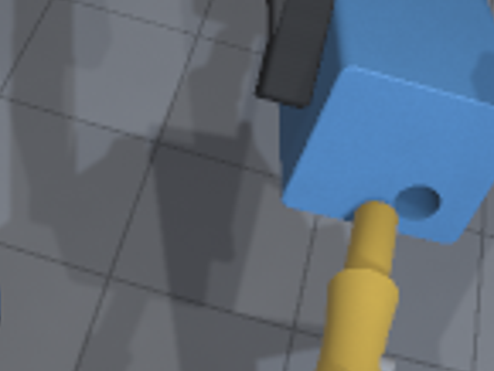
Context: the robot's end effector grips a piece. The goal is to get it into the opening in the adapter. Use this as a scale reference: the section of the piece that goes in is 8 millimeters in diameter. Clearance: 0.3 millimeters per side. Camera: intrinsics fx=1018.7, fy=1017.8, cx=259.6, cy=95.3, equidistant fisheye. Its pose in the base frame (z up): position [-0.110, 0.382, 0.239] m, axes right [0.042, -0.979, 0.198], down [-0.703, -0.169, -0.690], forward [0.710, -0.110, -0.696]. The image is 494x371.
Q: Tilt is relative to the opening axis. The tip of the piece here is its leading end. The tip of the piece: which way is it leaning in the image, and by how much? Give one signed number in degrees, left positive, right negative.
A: -12°
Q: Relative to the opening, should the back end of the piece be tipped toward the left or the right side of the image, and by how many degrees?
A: Toward the right side, 12 degrees
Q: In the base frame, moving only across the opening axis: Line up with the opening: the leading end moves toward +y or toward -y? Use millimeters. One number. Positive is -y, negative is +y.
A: 6.7
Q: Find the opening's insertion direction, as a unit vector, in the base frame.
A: [0.99, 0.02, -0.15]
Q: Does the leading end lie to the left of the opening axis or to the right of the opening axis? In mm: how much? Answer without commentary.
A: Left, 7.6 mm
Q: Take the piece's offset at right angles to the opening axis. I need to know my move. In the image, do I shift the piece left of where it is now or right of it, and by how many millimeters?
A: Right of it, 7.6 mm
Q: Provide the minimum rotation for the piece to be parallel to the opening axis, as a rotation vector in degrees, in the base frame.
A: [2, 3, 11]
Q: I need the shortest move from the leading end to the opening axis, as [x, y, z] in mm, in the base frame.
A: [0.6, -6.7, 3.5]
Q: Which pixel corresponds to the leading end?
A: [376, 216]
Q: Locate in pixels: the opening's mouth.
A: [417, 203]
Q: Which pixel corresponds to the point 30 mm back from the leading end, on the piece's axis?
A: [353, 346]
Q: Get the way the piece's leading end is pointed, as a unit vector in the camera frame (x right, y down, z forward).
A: [0.20, -0.60, 0.78]
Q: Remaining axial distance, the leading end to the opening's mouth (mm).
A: 1.2 mm
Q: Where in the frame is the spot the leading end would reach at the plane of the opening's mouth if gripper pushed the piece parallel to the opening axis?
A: [375, 212]
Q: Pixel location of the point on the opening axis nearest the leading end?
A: [417, 207]
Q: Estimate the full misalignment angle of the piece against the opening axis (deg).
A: 12°
